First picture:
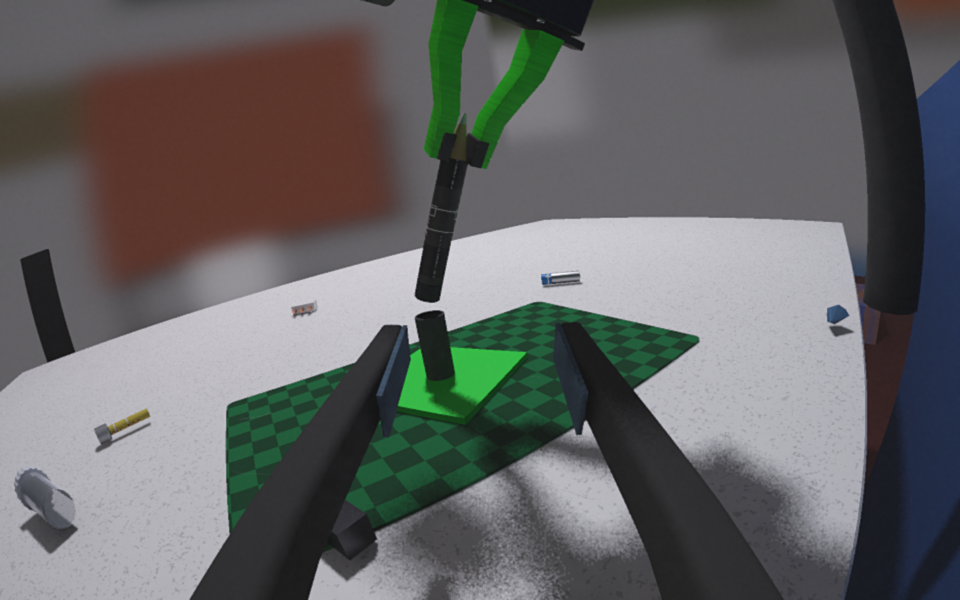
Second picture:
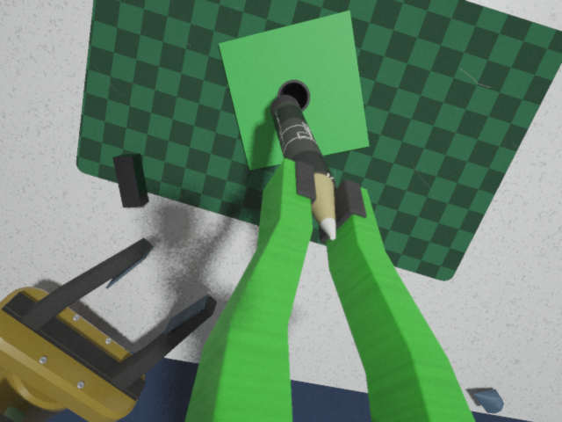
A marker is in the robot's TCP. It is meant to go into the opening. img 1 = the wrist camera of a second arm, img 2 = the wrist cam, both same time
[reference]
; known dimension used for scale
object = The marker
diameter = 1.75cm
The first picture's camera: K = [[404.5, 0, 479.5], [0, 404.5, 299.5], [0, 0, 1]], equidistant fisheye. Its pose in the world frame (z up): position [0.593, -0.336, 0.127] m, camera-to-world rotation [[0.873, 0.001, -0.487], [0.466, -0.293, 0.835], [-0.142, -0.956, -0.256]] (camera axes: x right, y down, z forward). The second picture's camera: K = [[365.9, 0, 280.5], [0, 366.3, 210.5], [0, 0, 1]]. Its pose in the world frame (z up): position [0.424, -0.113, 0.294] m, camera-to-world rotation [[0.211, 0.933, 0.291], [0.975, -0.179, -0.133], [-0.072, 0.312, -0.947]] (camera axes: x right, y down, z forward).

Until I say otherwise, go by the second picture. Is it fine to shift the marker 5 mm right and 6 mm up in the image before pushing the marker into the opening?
No. Tilt the marker's tail end 11.1° left and 17.2° up in the image, pivoting on its leading end. Then make that move, and push it straight in.
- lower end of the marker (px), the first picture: x=426, y=298
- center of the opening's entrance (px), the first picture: x=429, y=314
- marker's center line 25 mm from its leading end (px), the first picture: x=433, y=262
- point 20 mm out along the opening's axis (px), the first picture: x=424, y=286
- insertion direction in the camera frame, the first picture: [0.14, 0.96, 0.26]
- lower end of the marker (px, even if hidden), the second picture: x=284, y=108
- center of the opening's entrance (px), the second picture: x=293, y=97
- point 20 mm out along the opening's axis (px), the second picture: x=292, y=97
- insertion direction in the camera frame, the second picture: [0.07, -0.31, 0.95]
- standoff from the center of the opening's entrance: 13 mm
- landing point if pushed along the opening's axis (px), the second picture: x=285, y=107
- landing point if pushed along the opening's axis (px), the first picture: x=430, y=317
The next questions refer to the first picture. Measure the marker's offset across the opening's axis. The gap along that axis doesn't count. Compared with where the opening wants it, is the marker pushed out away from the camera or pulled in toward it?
Pulled in
